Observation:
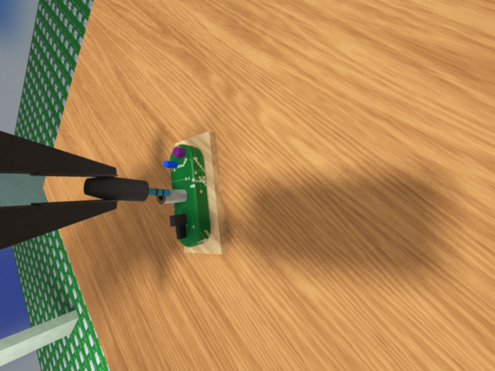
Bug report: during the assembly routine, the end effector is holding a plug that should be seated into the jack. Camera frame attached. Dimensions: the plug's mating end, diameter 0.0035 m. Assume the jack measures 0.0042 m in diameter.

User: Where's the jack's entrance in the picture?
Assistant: (161, 196)

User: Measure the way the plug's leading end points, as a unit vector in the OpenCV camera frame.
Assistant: [0.60, 0.10, 0.79]

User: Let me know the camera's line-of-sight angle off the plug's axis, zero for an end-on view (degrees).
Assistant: 57 degrees

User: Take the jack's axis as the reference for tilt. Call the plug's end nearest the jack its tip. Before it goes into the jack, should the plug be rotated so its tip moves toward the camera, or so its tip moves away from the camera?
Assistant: It should be rotated so its tip moves away from the camera.

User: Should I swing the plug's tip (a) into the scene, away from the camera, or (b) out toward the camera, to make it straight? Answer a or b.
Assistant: a

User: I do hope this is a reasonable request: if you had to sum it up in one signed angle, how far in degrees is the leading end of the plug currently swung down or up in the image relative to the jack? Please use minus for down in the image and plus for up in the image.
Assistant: -6°

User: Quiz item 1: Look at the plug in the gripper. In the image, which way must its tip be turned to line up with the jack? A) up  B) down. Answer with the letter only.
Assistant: A

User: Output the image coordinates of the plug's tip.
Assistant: (169, 193)

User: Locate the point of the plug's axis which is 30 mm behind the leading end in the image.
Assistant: (106, 187)

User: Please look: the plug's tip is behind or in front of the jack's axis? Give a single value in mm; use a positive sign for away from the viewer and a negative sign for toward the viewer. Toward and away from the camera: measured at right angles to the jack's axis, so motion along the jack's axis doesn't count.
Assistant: -10

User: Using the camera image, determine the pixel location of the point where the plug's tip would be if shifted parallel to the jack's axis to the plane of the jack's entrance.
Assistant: (172, 193)

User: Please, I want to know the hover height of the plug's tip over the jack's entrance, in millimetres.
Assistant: 1 mm
